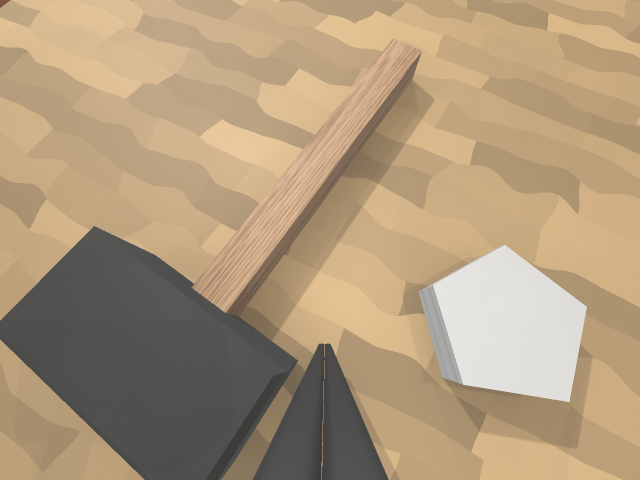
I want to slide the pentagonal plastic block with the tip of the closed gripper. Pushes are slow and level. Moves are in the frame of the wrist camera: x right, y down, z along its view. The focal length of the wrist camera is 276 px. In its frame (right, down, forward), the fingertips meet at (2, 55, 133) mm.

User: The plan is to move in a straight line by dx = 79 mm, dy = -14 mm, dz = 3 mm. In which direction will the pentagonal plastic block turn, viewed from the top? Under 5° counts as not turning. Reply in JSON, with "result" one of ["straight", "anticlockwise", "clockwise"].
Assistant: {"result": "straight"}

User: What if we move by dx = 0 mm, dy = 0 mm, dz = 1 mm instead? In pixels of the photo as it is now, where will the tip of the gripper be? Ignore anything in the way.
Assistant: (325, 352)

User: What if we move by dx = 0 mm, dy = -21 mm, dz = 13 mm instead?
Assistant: (324, 302)
